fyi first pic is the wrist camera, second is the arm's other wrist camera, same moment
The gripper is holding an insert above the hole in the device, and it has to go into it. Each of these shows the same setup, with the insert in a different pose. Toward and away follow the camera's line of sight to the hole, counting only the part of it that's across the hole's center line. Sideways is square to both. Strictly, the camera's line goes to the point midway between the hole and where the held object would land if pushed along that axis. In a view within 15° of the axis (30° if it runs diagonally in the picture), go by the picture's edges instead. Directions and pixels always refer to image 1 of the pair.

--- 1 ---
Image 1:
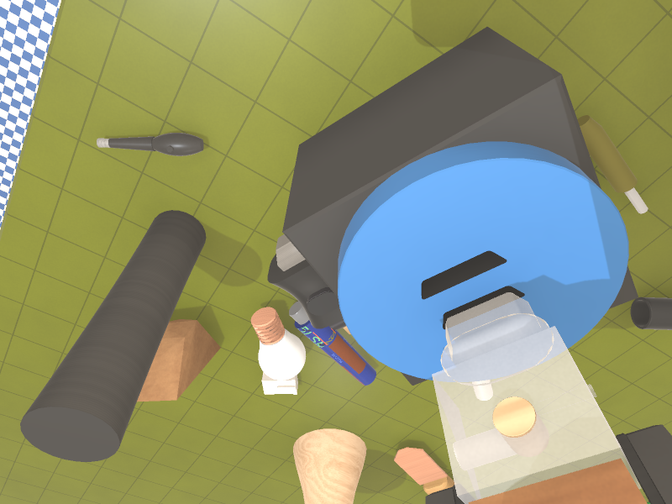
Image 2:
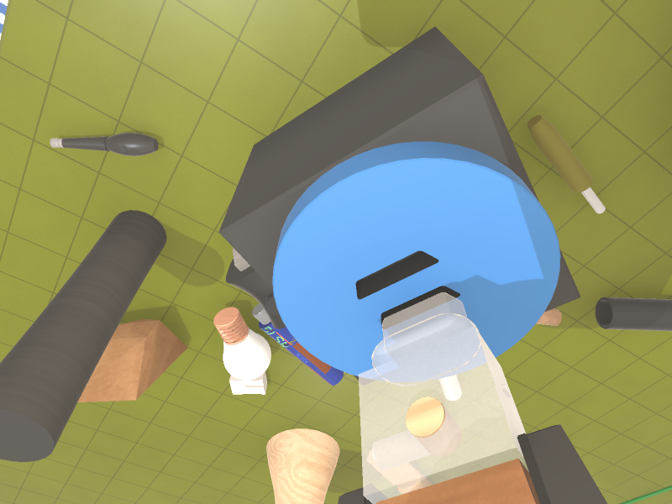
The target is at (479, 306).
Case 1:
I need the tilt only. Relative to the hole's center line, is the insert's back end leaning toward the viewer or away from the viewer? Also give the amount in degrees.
0 deg

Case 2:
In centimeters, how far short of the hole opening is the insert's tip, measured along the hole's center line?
0.22 cm

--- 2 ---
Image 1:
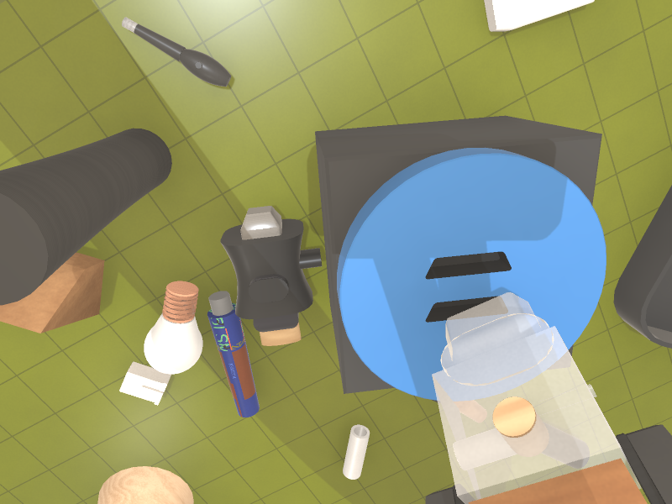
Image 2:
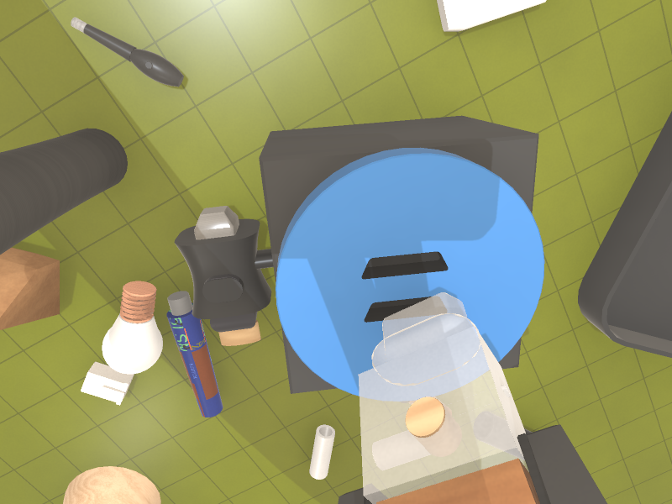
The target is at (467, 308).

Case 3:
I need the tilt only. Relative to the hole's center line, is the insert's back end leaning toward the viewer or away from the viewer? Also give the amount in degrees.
Away, 8 deg

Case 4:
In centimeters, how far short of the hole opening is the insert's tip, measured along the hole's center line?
0.53 cm

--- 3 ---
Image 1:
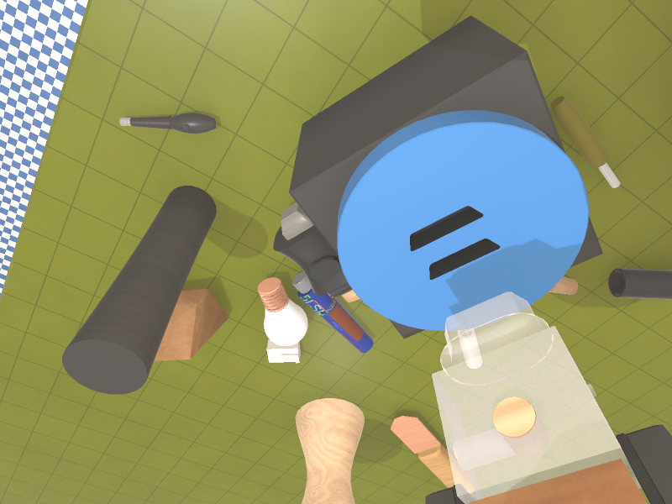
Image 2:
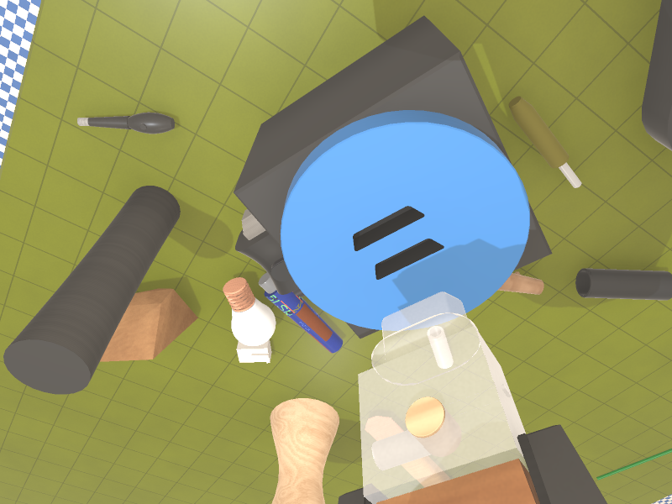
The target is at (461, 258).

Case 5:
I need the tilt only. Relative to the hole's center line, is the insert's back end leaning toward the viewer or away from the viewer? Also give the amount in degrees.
0 deg

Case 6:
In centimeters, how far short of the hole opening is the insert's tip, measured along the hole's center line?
2.60 cm

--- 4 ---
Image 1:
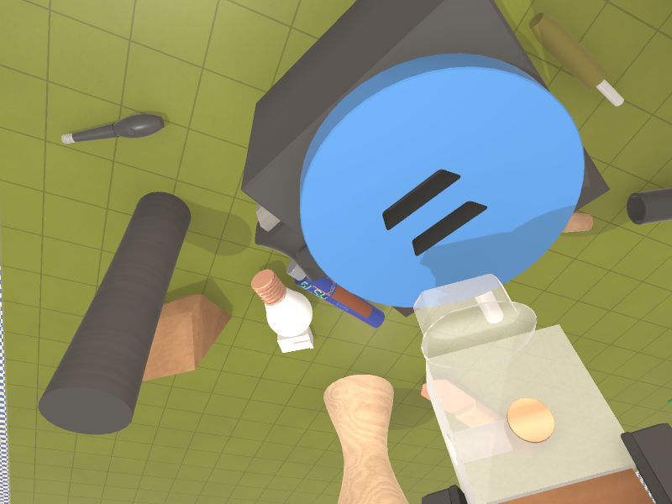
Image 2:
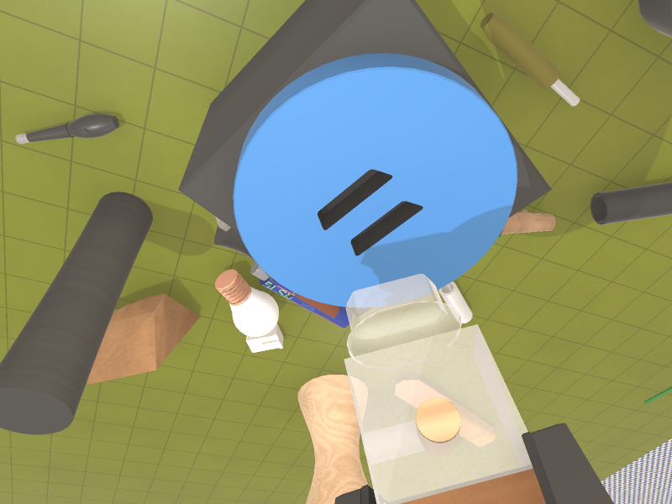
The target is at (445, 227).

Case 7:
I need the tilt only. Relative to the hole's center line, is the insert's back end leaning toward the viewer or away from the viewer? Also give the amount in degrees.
Away, 10 deg

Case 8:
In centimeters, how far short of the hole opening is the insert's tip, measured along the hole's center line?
1.93 cm

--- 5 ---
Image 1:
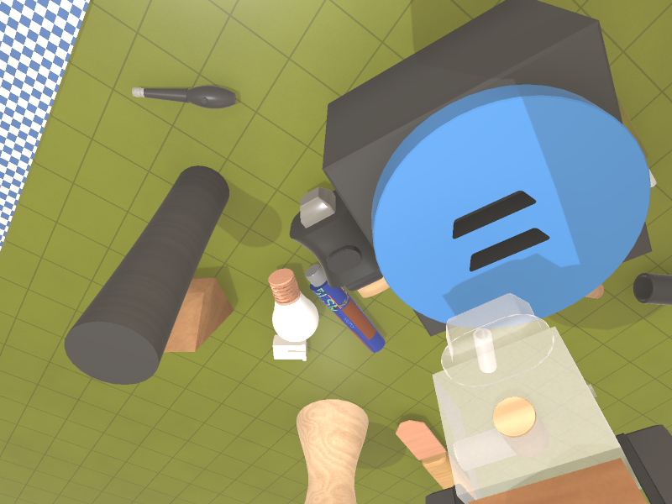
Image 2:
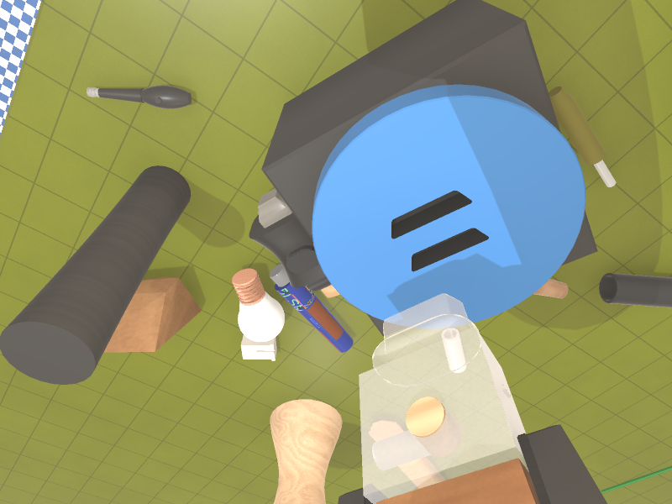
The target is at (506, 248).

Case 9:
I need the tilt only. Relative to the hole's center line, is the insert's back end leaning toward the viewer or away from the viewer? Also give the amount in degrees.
0 deg

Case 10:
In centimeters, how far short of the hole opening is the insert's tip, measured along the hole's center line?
1.79 cm
